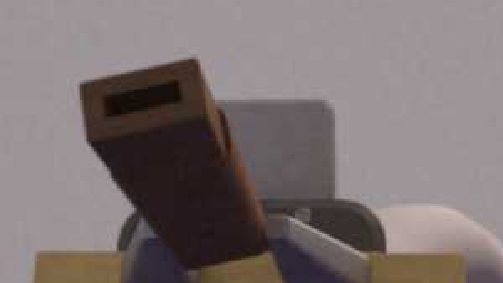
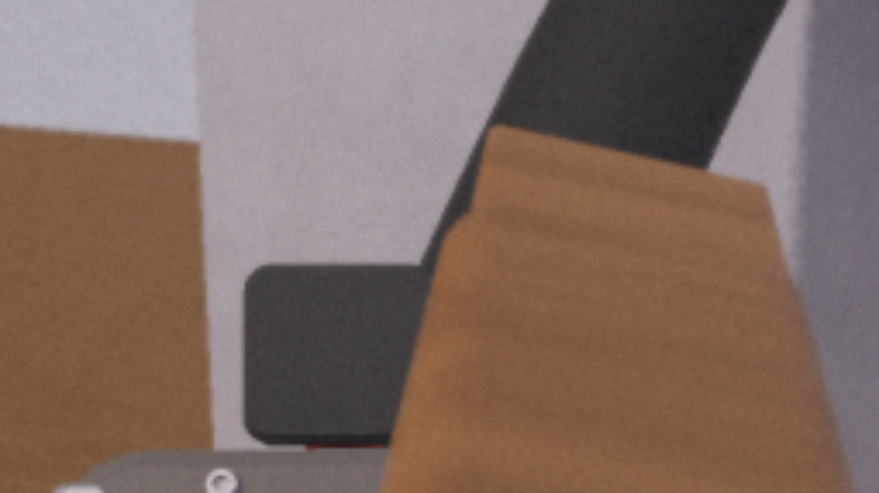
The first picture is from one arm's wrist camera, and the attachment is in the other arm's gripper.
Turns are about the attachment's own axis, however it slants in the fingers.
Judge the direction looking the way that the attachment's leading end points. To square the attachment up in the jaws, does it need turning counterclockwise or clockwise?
counterclockwise

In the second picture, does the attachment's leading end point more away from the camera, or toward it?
away
